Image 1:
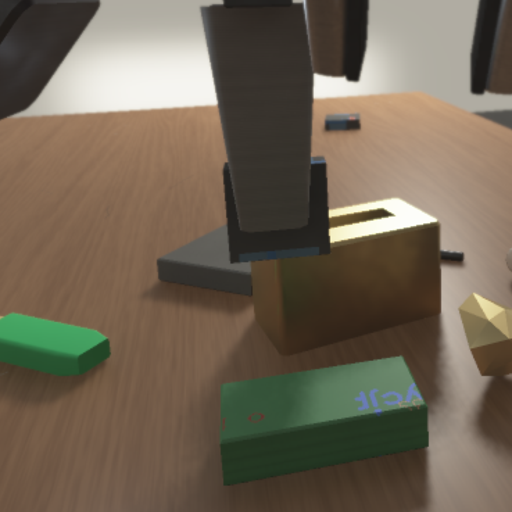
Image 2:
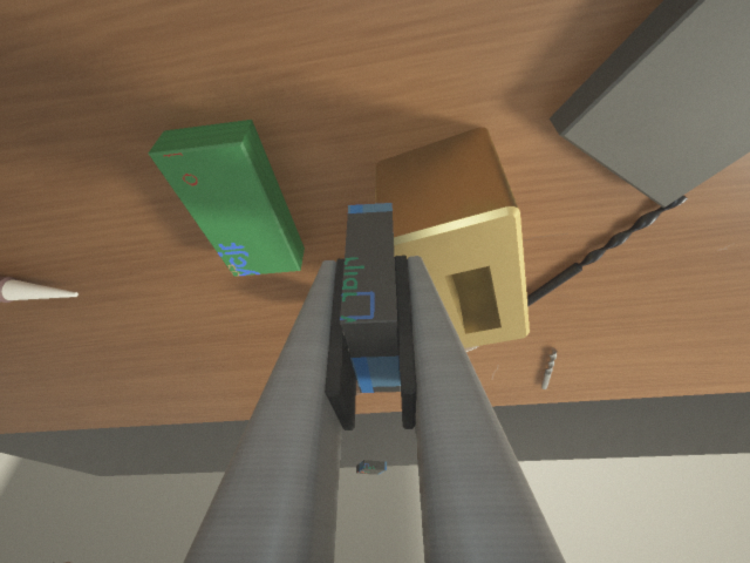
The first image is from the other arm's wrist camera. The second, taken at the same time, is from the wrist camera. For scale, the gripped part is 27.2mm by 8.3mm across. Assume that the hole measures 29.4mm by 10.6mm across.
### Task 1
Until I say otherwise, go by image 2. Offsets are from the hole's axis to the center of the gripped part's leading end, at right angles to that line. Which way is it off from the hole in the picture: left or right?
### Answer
Left

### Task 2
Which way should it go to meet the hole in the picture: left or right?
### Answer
Right

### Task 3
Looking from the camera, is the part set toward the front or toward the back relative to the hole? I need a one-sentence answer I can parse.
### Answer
It is set toward the front.

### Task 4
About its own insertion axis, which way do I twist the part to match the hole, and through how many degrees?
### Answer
Counterclockwise, through 17 degrees.

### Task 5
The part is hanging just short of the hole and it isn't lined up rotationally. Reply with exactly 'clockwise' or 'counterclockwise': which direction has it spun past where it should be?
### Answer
clockwise
